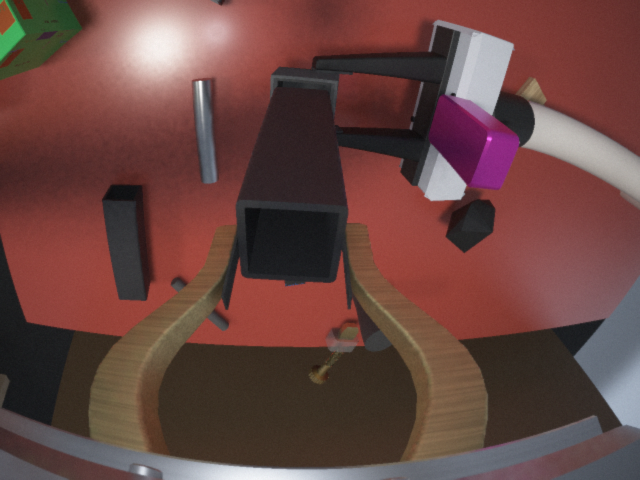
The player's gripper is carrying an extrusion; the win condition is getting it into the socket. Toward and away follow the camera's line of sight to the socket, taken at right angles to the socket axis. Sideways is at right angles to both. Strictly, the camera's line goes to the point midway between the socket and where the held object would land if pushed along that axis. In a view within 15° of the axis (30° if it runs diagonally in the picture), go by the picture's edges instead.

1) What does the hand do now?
Tilt the extrusion's rear end 6° left, pivoting on its tip. Then guide it straight in.
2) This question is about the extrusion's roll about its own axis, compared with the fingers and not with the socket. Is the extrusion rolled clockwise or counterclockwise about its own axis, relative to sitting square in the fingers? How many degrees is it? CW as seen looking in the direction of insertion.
clockwise, 6°
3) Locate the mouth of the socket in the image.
(301, 108)
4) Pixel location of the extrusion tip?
(300, 113)
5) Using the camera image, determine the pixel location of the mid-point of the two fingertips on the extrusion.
(291, 228)
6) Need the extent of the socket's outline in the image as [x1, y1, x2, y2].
[274, 81, 331, 135]
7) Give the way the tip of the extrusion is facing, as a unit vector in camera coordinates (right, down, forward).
[-0.01, -0.65, 0.76]
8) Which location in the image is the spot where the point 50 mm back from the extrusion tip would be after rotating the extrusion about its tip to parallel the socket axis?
(284, 151)
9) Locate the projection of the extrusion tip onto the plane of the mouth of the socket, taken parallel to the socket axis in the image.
(302, 109)
